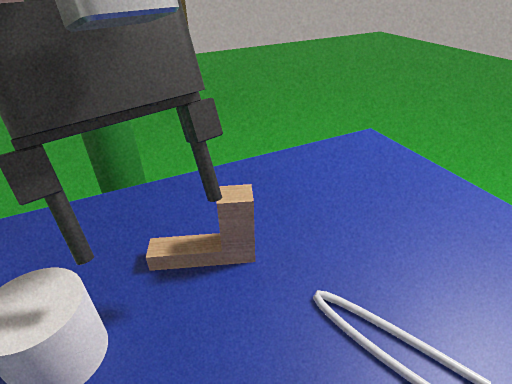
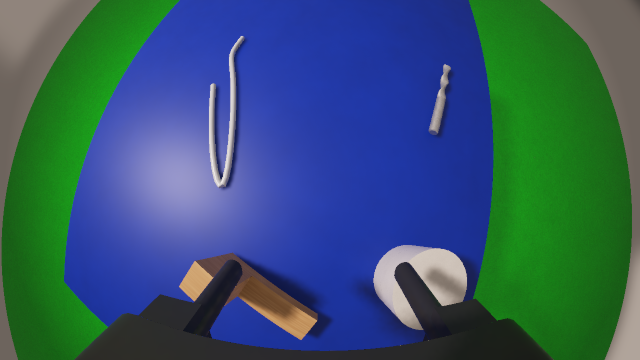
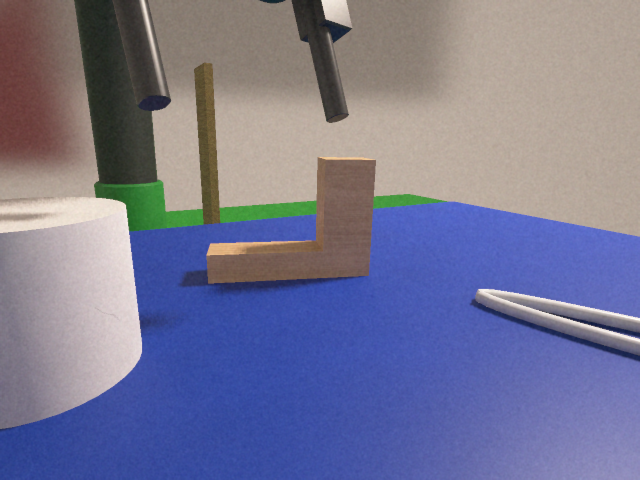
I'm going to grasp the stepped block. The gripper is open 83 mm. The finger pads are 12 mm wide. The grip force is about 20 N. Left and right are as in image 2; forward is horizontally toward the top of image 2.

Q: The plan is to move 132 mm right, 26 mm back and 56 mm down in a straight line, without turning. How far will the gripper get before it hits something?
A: About 106 mm
